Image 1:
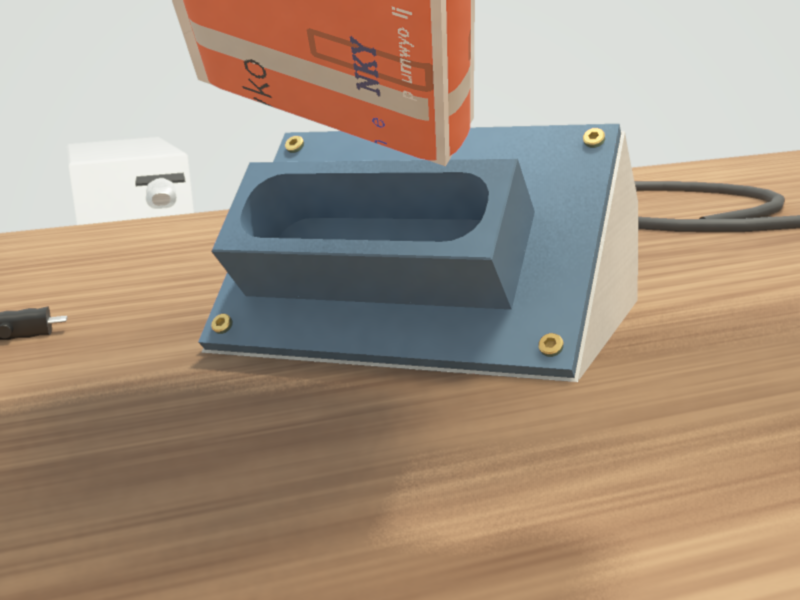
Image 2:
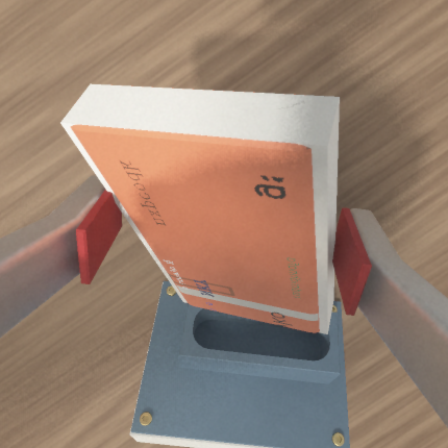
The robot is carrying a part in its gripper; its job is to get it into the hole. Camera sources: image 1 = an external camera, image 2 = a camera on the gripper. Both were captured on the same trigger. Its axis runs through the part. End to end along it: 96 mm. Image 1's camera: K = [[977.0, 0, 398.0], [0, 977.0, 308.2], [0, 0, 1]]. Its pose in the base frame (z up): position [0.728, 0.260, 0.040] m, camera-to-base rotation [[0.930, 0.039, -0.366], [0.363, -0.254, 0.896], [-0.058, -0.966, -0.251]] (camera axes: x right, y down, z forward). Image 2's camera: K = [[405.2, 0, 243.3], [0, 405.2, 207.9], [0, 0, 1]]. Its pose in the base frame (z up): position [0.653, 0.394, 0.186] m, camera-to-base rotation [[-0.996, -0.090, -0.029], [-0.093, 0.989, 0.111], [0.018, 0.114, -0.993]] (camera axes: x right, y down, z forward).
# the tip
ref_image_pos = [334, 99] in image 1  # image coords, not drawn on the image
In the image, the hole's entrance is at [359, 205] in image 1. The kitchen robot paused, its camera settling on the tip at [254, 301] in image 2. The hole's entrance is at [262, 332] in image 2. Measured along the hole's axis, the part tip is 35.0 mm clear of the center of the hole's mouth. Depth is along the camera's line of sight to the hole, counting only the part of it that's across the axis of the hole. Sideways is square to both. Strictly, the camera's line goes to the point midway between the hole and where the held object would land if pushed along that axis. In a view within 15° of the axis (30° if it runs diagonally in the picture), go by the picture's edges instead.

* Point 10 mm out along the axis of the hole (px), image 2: [265, 325]
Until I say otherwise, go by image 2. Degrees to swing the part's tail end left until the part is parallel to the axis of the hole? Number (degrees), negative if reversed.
-15
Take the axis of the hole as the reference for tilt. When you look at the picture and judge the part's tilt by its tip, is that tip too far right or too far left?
The tip is too far right.
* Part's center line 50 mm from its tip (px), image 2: [230, 231]
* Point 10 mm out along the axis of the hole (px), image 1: [344, 178]
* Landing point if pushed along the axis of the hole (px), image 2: [245, 330]
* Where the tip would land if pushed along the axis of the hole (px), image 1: [388, 205]
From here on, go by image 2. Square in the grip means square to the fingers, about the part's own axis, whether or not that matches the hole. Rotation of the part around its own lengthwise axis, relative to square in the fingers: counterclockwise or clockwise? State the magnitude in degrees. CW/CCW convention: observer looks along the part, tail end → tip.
Clockwise, 12°
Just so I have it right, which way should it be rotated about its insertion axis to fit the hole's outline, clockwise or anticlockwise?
Anticlockwise
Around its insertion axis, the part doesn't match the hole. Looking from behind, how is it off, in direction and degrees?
Clockwise by 12°
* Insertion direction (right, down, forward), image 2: [-0.10, 0.58, 0.81]
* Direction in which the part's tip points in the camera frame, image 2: [0.16, 0.59, 0.79]
